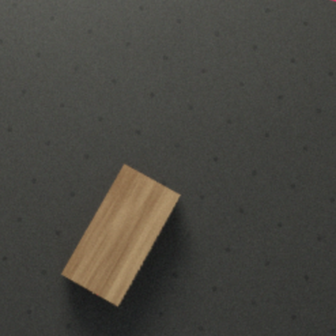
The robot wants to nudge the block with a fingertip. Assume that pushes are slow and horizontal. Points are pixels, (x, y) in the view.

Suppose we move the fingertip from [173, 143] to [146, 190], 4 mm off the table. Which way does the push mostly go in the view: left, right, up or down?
down

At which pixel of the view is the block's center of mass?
[121, 236]

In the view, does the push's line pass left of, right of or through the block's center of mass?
Through it

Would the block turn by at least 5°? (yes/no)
no
